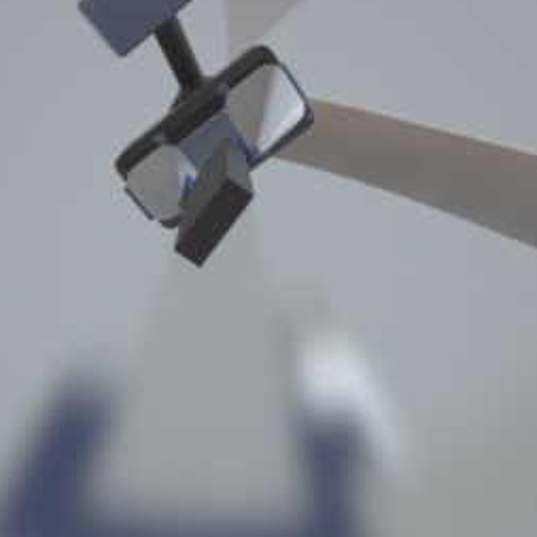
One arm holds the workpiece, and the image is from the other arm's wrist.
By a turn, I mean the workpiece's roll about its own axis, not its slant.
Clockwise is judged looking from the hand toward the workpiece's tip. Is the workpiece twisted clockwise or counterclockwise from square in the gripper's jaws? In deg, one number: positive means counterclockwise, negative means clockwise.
-17
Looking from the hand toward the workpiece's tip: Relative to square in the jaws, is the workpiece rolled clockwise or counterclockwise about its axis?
clockwise
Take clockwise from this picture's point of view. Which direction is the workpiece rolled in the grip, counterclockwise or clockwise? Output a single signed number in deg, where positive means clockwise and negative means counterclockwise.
-17
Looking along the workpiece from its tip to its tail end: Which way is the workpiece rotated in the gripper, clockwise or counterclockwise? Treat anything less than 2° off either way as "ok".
counterclockwise
